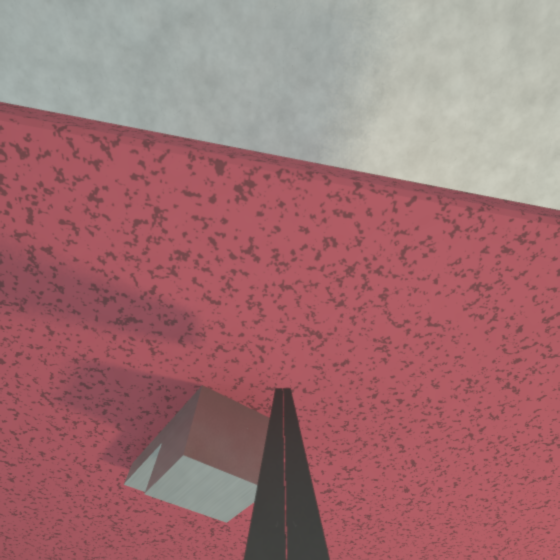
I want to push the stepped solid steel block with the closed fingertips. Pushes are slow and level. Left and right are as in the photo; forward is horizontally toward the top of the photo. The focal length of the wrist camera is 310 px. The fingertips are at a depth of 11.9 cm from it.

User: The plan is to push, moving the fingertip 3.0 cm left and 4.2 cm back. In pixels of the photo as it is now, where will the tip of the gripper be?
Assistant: (215, 466)

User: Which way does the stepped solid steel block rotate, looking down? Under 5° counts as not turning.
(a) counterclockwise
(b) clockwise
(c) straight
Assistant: c

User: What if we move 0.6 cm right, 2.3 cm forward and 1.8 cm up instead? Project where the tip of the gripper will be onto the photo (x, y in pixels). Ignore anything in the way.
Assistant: (304, 398)
